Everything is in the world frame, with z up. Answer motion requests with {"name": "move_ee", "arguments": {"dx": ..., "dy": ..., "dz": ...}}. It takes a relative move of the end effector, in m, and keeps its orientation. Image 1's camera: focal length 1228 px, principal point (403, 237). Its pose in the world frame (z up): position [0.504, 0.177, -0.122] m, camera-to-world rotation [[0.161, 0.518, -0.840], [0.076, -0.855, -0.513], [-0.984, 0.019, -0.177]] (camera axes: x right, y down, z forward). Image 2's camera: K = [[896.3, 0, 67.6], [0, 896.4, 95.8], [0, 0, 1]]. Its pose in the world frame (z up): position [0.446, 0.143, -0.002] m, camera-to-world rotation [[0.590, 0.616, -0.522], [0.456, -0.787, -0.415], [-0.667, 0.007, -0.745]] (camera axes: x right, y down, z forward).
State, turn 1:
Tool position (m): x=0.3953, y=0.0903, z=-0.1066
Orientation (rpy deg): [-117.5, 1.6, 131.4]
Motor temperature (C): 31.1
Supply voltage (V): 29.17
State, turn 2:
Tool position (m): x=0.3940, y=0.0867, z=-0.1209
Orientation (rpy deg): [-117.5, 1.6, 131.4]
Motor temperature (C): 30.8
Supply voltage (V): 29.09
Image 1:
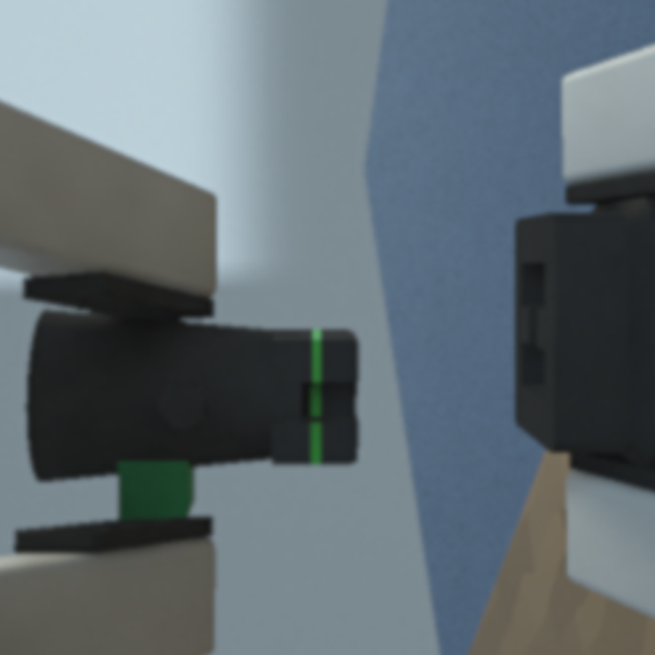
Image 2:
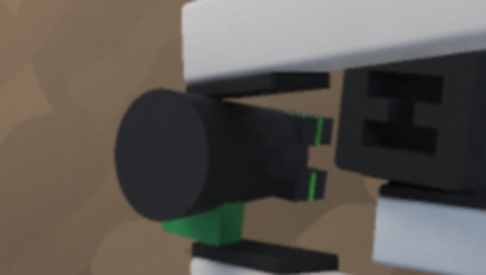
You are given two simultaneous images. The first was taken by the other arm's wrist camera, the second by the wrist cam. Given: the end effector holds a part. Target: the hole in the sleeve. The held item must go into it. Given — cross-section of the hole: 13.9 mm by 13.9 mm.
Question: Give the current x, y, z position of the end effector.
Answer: x=0.3940, y=0.0867, z=-0.1209

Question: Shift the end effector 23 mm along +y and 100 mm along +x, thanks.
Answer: {"name": "move_ee", "arguments": {"dx": 0.1000, "dy": 0.0230, "dz": 0.0000}}

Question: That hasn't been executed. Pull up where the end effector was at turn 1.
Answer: x=0.3953, y=0.0903, z=-0.1066
